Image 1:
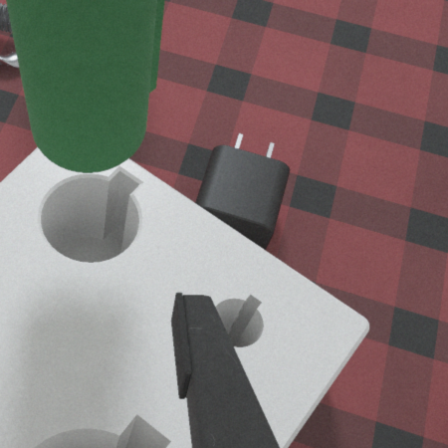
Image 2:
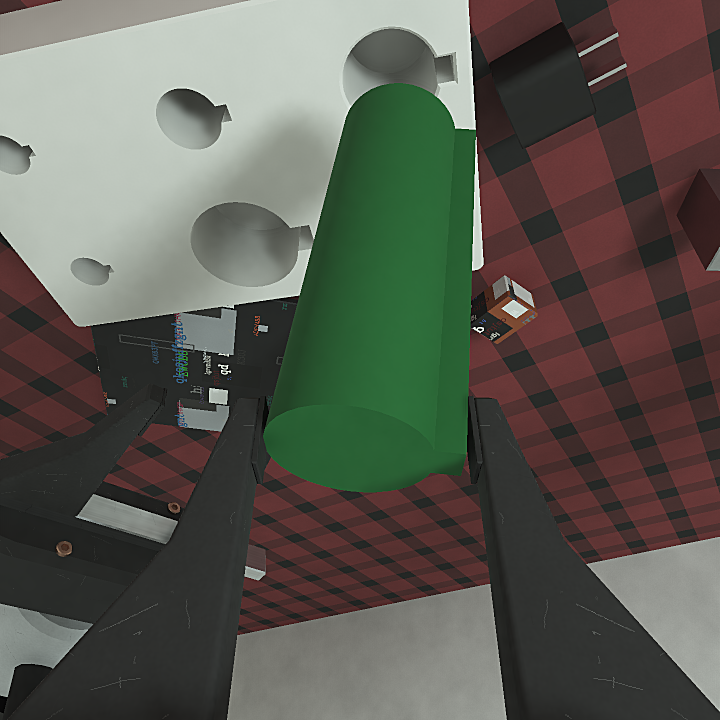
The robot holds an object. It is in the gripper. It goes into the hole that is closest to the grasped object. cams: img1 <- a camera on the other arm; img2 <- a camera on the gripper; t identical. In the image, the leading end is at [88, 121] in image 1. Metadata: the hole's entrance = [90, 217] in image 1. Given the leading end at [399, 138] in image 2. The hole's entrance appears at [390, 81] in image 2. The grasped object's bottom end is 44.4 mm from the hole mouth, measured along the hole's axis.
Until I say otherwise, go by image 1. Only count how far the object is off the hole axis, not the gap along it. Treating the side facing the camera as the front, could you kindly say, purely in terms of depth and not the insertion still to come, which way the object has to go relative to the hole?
Toward the front

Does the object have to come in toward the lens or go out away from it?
in

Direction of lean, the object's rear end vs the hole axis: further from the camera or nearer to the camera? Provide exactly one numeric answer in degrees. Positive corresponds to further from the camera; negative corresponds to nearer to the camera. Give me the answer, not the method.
-7

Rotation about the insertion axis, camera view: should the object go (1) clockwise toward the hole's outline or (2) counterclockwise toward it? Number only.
2

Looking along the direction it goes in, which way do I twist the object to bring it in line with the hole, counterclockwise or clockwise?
Twist it 11° counterclockwise.
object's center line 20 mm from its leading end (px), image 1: [86, 79]
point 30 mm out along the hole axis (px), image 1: [93, 164]
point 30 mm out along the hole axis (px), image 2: [392, 127]
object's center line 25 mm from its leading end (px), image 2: [390, 192]
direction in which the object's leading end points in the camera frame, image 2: [0.12, -0.80, 0.59]
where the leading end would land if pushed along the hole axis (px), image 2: [394, 67]
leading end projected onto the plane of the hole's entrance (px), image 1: [84, 206]
